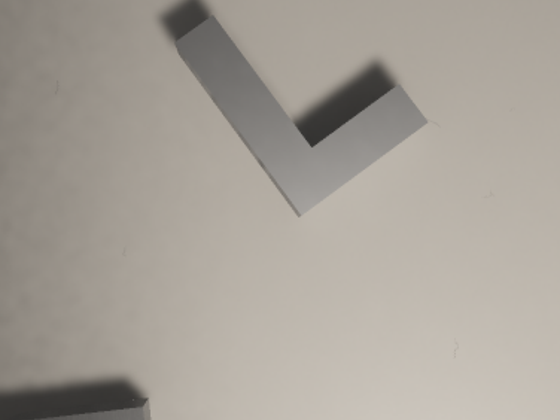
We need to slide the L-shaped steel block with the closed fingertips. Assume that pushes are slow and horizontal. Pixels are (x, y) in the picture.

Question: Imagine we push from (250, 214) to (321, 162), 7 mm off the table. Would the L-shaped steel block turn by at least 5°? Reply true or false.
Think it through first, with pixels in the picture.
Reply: In the picture, it goes mostly right.
The center of mass is at (293, 125).
The push's line passes below the center of mass.
Pushing right, below the center of mass, turns it counterclockwise.
Answer: true
